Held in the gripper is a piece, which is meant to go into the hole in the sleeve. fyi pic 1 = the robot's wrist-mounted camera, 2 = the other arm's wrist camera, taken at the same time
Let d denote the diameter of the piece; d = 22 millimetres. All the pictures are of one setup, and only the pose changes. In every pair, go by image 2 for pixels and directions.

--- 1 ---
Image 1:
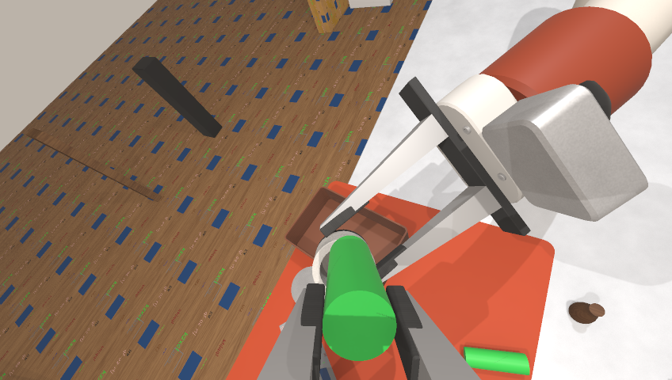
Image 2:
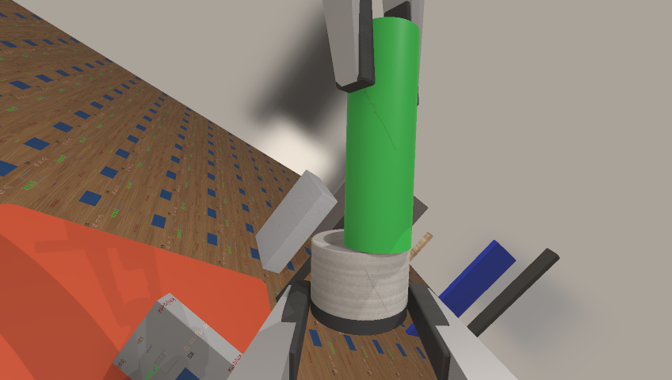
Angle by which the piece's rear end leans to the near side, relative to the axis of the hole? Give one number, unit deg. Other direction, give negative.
-1

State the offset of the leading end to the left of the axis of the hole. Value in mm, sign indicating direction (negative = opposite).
-5.8

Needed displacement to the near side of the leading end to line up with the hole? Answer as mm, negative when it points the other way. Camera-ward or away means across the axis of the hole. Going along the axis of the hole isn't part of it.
-7.1
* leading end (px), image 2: x=376, y=244
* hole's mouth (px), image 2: x=360, y=238

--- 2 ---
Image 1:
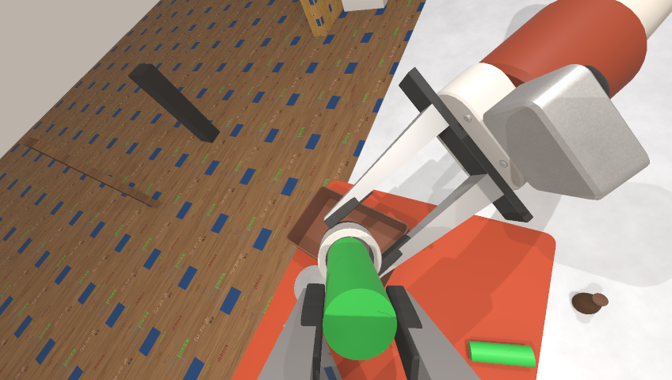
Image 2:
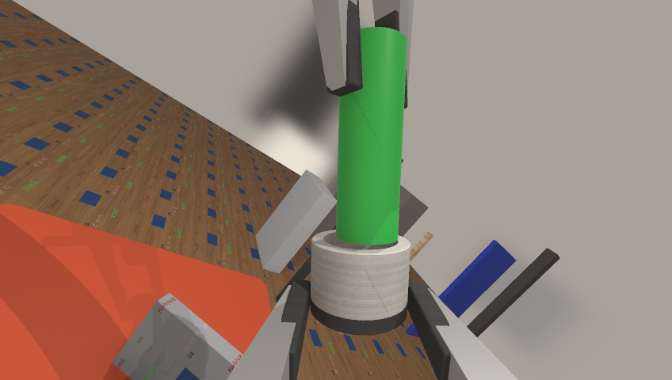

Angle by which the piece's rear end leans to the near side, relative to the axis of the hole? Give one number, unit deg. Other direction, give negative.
0

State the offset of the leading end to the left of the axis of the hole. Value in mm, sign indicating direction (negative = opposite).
-2.2

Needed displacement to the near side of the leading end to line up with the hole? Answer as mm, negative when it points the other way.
-0.2
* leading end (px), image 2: x=366, y=236
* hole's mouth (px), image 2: x=360, y=238
